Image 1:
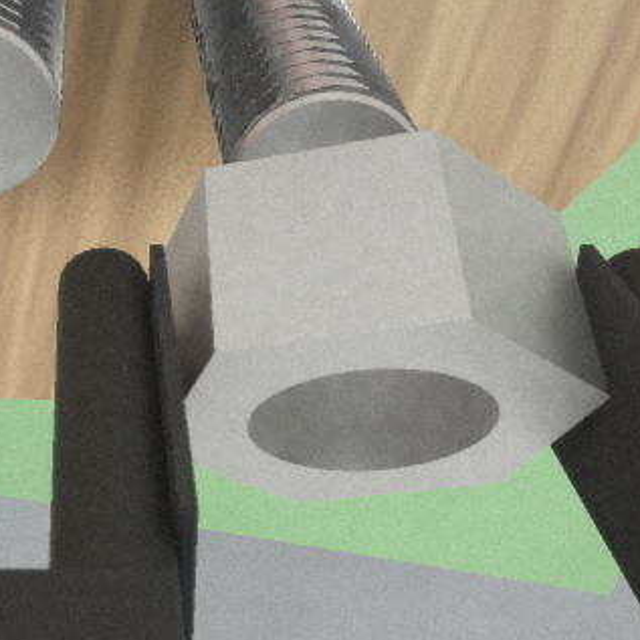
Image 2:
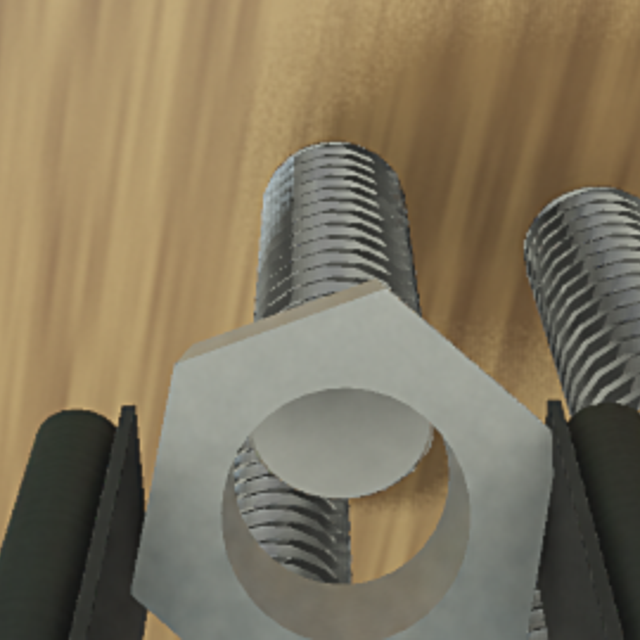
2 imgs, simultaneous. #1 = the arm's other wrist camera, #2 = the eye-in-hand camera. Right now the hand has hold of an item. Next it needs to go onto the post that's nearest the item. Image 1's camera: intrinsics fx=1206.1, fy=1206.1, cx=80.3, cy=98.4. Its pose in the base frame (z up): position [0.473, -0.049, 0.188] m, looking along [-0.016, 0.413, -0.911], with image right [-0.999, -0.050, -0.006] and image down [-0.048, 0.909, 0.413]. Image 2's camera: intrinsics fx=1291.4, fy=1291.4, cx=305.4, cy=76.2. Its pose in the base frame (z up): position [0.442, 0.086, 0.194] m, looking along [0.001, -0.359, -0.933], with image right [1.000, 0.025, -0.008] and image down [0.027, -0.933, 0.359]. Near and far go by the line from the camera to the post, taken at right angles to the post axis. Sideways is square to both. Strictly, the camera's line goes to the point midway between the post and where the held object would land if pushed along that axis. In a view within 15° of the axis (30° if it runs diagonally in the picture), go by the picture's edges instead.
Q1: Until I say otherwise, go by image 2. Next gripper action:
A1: Tilt the item's back end 27.1 degrees further from the camera, pivoting on its leading end. Shift the item 1 mm further from the camera. Then push it straight on.
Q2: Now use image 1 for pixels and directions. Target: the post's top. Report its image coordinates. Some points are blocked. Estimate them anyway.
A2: (329, 184)
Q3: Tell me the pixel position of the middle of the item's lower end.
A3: (346, 246)
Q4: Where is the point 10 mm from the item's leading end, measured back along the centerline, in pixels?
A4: (360, 346)
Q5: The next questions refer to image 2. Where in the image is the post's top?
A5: (340, 425)
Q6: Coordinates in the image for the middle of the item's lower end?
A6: (341, 473)
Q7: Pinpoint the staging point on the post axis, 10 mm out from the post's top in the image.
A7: (342, 490)
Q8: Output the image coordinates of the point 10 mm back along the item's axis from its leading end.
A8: (343, 496)
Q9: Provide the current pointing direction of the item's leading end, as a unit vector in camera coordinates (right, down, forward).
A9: [0.01, 0.11, 0.99]
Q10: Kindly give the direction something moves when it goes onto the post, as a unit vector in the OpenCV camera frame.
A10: [0.01, -0.36, 0.93]
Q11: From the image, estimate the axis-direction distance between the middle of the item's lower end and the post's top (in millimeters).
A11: 9
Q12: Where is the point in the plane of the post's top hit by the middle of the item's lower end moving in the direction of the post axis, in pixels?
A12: (339, 413)
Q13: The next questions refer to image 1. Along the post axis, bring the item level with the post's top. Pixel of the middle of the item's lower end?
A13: (328, 196)
